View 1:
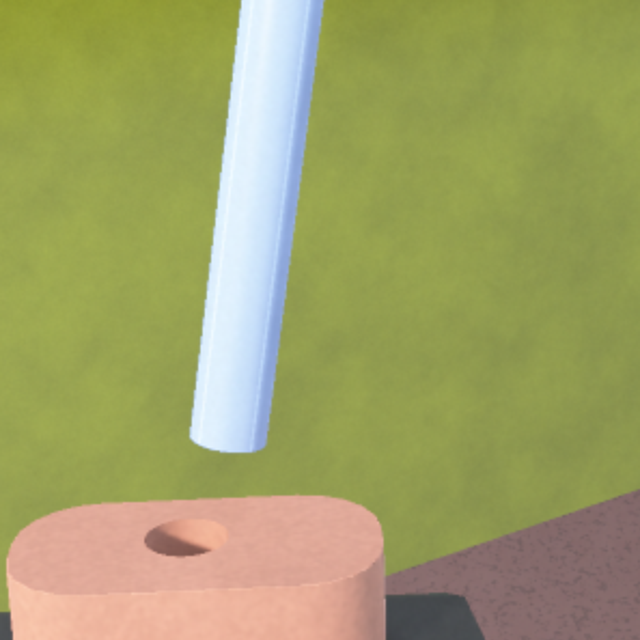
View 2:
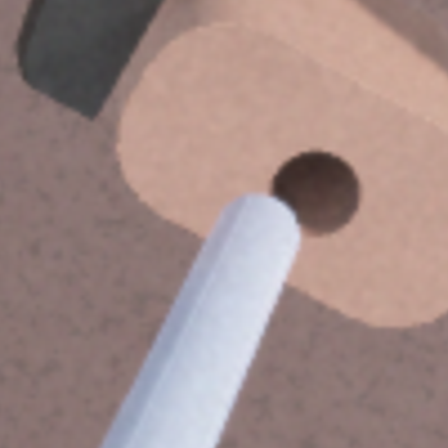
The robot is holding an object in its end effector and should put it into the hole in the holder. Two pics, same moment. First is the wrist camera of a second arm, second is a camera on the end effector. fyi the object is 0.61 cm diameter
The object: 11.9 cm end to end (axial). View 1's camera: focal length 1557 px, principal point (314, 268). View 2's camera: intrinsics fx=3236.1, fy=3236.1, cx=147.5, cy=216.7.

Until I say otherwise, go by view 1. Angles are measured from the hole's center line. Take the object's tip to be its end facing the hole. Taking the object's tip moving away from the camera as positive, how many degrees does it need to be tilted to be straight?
3°
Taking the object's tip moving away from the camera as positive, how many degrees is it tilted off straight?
-3°
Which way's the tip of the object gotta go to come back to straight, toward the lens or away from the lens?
Away
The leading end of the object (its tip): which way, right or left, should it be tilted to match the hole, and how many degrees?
Right, 10°
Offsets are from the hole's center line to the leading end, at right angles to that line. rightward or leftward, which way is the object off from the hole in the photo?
rightward
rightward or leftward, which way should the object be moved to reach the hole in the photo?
leftward
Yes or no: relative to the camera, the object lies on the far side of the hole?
Yes
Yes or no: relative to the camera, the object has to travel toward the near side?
Yes
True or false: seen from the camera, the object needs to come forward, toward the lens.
True
